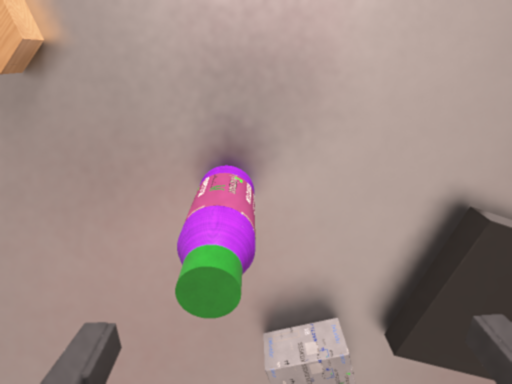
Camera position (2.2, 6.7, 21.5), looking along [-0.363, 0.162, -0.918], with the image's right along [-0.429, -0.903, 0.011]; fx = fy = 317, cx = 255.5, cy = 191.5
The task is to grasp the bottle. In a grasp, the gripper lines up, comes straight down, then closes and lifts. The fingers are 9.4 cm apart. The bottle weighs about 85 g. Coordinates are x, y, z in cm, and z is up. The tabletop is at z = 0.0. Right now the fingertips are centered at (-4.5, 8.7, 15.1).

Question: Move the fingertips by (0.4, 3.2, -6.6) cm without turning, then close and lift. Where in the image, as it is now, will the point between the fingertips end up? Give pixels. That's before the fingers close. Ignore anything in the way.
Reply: (210, 235)

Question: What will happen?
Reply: It slips out as the fingers close.

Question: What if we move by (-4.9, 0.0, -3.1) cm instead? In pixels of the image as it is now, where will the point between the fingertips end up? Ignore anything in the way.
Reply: (331, 351)

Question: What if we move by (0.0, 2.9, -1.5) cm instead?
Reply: (208, 322)
